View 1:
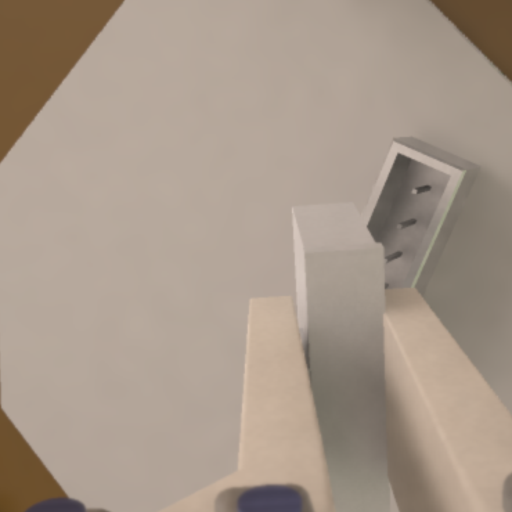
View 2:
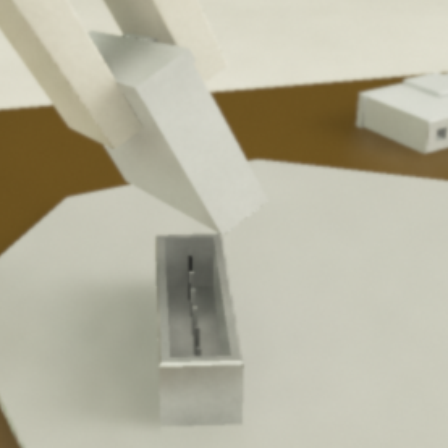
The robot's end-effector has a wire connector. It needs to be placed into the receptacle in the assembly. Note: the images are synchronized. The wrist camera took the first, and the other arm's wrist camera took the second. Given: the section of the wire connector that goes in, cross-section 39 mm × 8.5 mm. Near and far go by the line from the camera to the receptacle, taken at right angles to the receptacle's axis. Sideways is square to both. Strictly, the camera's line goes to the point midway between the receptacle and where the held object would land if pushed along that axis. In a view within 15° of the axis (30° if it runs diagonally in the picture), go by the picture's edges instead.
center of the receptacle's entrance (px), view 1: (374,278)
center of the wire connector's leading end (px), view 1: (327,333)
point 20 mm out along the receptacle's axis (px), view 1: (330,300)
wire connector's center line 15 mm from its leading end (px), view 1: (339,375)
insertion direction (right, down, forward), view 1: [0.44, -0.12, 0.89]
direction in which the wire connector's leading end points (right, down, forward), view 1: [0.00, -0.27, 0.96]
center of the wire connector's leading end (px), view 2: (190,191)
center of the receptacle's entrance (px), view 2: (194,290)
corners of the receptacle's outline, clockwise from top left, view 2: (164,238), (213,236), (231,355), (170,357)
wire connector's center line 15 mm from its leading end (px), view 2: (145,114)
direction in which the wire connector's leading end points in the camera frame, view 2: [0.50, 0.74, 0.46]
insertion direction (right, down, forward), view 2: [0.05, 0.86, 0.50]
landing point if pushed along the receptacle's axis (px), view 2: (191,272)
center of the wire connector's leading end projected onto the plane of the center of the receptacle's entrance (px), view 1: (360,314)
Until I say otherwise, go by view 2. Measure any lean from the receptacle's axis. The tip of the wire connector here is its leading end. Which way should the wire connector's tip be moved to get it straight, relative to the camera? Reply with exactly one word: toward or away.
toward
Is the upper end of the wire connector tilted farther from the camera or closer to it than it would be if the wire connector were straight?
closer
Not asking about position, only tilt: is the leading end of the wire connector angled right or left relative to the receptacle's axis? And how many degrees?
27.3° right
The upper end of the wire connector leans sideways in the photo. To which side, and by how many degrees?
Left, 27.3°
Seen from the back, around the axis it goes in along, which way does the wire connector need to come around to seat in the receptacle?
Clockwise
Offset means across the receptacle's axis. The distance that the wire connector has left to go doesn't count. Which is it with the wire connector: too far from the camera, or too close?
Too far from the camera, 6 mm.
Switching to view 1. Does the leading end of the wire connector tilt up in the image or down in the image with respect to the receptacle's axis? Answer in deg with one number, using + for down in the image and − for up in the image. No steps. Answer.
-20.7
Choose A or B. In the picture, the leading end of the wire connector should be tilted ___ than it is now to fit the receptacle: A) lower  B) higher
A
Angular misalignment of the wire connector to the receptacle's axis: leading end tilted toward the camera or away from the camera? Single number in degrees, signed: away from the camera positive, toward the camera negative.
18.4
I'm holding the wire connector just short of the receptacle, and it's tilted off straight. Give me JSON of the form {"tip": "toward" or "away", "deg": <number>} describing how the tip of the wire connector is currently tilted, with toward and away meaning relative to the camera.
{"tip": "away", "deg": 18.4}
